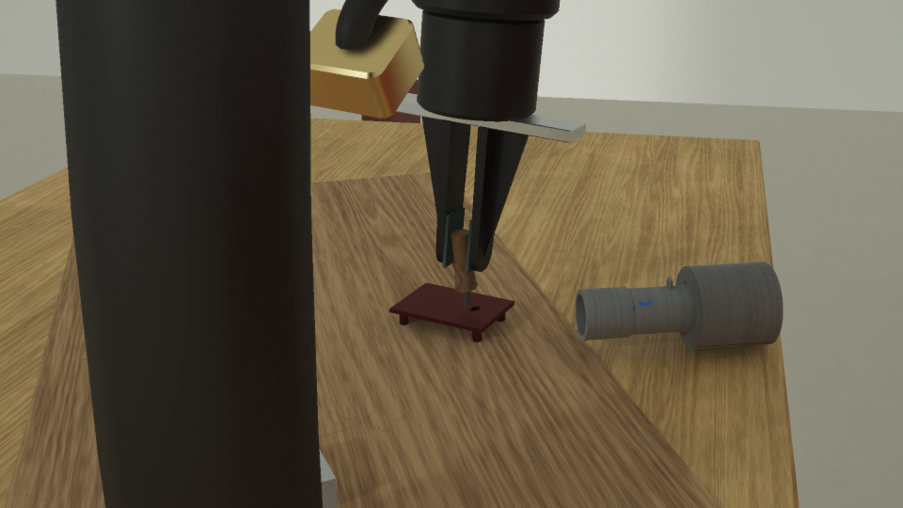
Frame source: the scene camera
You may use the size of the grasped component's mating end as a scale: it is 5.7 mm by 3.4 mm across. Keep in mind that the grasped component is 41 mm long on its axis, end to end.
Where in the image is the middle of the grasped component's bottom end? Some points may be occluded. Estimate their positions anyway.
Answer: [468, 303]

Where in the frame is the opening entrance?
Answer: [475, 308]

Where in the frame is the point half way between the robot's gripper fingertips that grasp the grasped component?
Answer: [462, 265]

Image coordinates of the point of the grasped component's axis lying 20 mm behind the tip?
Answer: [464, 270]

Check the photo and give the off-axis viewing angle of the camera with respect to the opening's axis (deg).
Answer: 65

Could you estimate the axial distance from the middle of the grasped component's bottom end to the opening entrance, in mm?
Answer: 4.5

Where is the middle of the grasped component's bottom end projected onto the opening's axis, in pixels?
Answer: [475, 301]

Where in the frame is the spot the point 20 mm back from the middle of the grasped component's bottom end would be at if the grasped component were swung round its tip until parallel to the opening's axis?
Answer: [467, 269]

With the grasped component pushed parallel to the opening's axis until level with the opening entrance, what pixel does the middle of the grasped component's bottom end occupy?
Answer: [468, 311]

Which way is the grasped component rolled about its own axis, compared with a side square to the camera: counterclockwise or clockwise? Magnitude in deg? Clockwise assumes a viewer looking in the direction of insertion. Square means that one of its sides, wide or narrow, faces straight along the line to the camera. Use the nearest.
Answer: Hard to tell from this view: probably between 47° clockwise and 3° clockwise. I'd look again from closer, or from another side.

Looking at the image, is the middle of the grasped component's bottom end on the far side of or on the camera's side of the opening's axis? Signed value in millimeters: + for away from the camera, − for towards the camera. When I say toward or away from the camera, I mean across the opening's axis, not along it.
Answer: -3.3

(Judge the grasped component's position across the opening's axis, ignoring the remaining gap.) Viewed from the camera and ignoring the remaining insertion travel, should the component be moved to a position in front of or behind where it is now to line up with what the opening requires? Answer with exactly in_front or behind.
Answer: behind

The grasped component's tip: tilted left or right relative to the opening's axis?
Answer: right

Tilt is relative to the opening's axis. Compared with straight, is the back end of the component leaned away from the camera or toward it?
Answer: Toward the camera

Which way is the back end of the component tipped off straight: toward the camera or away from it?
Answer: The back end is tipped toward the camera.

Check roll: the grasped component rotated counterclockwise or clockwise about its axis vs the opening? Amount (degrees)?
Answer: Hard to tell from this view: probably between 3° clockwise and 41° counterclockwise. I'd look again from closer, or from another side.

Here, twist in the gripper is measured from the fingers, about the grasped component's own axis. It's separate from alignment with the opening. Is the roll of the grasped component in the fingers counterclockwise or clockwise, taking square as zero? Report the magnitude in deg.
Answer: Hard to tell from this view: probably between 31° clockwise and 13° counterclockwise. A closer look or another angle would help.
